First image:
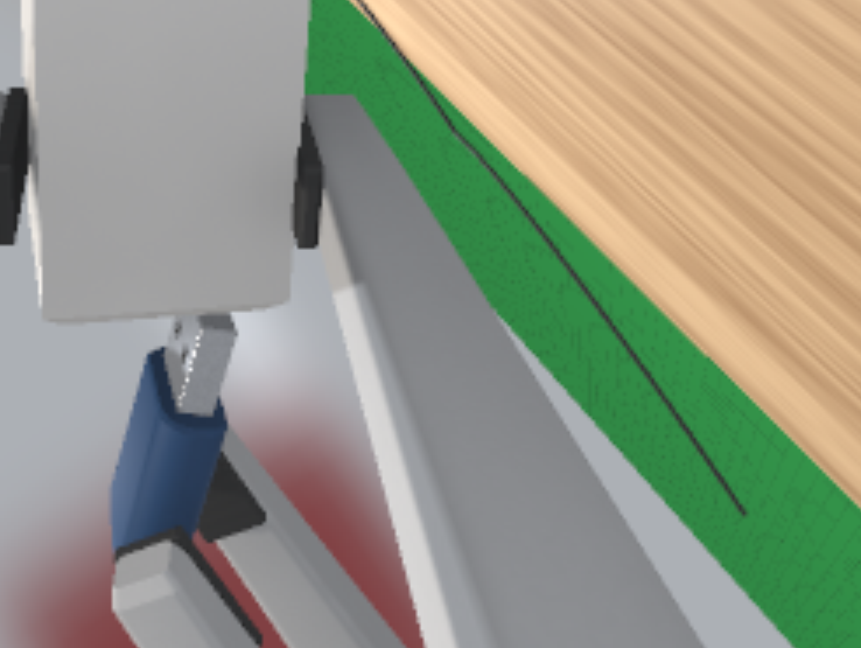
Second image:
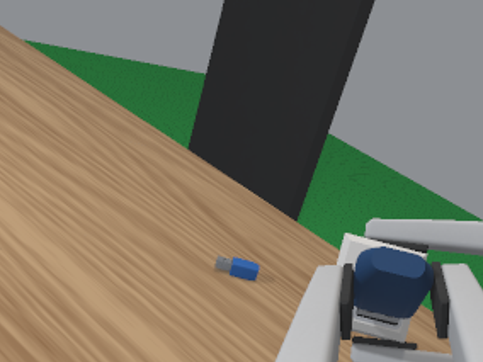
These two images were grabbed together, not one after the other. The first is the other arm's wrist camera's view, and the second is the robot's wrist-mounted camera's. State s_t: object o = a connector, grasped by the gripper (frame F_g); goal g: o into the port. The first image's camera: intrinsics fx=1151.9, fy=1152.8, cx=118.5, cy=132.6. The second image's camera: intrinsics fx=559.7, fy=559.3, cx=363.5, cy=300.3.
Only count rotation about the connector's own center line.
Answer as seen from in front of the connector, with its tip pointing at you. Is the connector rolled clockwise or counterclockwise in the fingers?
Counterclockwise

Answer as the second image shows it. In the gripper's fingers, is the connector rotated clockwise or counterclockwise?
Clockwise

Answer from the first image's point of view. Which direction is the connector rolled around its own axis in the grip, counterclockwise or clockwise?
Counterclockwise

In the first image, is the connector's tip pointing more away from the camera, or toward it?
Toward

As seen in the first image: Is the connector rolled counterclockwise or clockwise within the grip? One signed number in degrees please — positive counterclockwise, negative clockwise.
12.8
